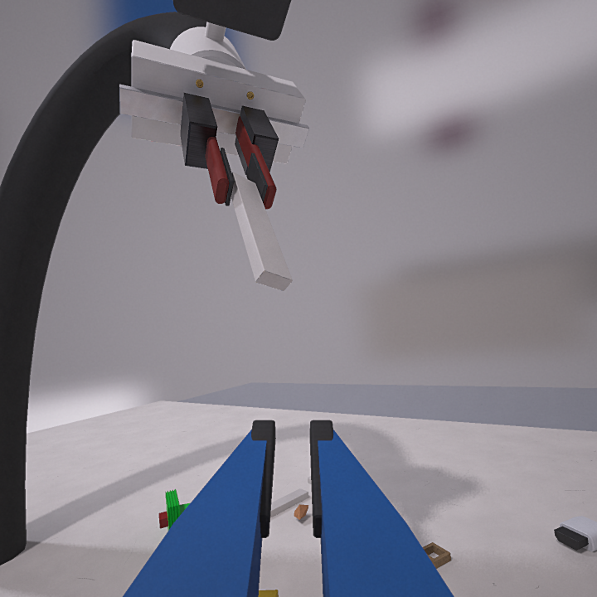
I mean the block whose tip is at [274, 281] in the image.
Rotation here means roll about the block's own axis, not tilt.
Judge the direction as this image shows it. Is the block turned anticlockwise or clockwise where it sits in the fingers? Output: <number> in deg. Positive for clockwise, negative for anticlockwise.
20
